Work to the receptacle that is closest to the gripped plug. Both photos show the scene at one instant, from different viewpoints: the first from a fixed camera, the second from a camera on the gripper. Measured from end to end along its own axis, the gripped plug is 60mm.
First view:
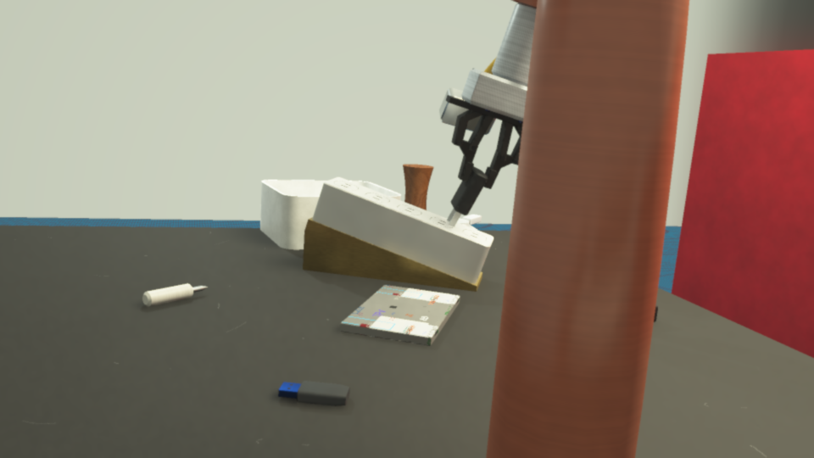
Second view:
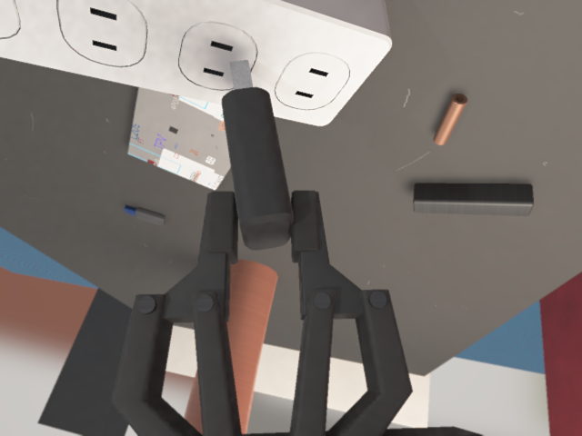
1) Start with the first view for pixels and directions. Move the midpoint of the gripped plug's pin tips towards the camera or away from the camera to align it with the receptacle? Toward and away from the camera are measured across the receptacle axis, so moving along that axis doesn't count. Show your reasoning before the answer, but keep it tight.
The first view: leading end at (450, 223), receptacle at (441, 222)
The second view: leading end at (240, 74), receptacle at (217, 59)
Let g be the gap along the axis, d the offset away from the first view's camera, and s the offset to the right in the first view
s ≈ 8.3 mm
In the first view it looks 2.0 mm out along the axis: 0.98 g + 0.21 d = 2.0
In the second view it looks 3.8 mm out along the axis: 0.73 g - 0.68 d + 0.07 s = 3.8
Solving: g = 2.5 mm, d = -2.1 mm
So: Away

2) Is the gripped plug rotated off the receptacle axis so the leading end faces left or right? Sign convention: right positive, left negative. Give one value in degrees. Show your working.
Leading end at (450, 223)
50 mm back along its center line: (474, 180)
If it were straight, that would be at (467, 177)
The difference has a component of 7.8 px right
At about 1.01 px/mm, that's 7.8 / 1.01 = 7.7 mm
Its back end leans asin(7.7 / 50) = 9° that way, so its leading end points left
So: -9

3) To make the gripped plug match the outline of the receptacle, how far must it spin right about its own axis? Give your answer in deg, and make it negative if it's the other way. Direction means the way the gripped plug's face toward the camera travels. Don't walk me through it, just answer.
-20
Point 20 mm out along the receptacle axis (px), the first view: (448, 204)
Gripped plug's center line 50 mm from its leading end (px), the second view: (262, 205)
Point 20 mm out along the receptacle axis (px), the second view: (215, 108)
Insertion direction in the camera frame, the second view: [-0.03, -0.93, 0.36]
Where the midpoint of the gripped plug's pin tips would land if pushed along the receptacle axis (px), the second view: (240, 68)
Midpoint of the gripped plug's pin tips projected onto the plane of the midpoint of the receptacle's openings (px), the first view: (449, 225)

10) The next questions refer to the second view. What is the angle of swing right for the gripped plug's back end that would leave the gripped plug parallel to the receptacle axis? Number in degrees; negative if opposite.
-9
